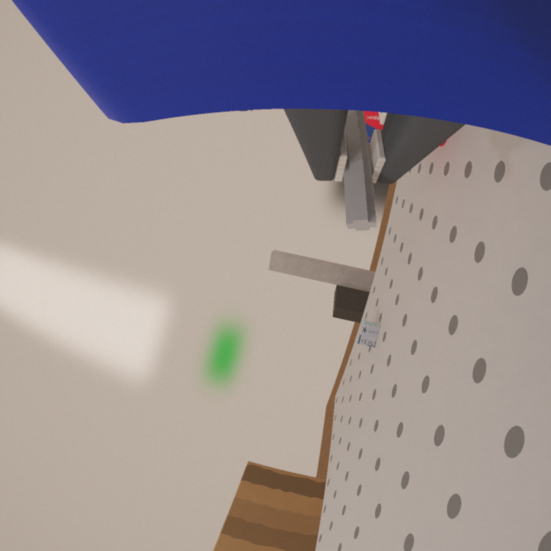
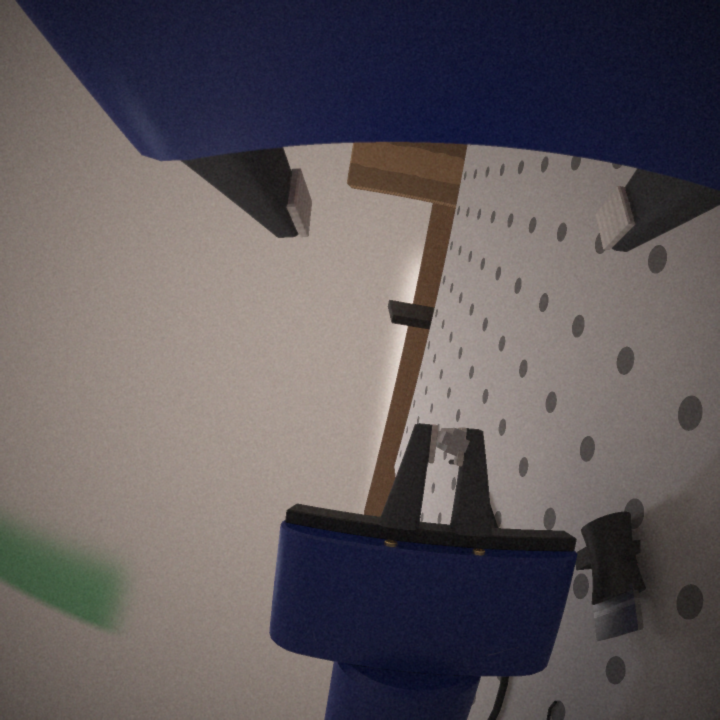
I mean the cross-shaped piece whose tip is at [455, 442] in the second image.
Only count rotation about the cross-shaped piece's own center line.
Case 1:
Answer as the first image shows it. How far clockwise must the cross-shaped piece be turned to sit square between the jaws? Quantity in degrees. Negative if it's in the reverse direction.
16
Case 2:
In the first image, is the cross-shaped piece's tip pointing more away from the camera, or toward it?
away
